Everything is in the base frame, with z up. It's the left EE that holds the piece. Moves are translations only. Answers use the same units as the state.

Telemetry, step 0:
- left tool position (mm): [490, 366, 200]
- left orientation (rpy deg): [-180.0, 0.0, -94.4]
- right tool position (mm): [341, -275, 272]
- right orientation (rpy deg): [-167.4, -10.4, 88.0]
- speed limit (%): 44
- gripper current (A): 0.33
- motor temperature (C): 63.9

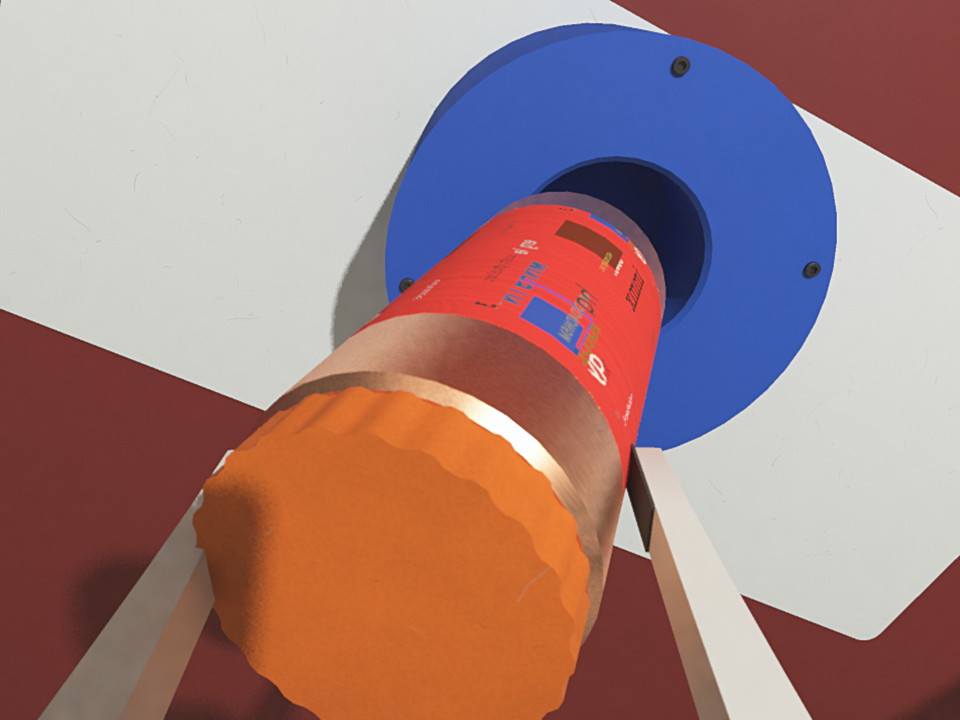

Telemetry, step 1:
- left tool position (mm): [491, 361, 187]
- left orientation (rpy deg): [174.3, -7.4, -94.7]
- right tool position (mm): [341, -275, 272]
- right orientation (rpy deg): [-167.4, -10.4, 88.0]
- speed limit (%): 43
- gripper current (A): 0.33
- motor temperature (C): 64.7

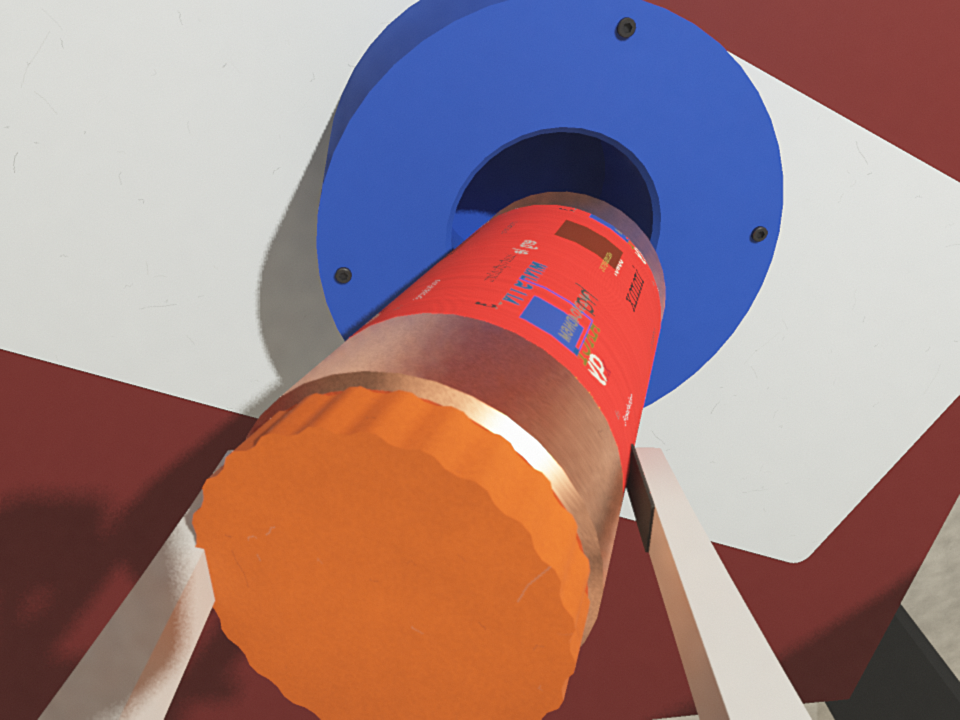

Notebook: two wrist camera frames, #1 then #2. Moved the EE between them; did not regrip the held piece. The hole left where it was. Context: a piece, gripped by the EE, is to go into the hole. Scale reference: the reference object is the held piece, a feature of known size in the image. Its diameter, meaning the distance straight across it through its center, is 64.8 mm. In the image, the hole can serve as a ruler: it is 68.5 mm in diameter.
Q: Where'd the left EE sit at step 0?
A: [490, 366, 200]

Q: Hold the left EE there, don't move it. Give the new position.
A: [491, 361, 187]
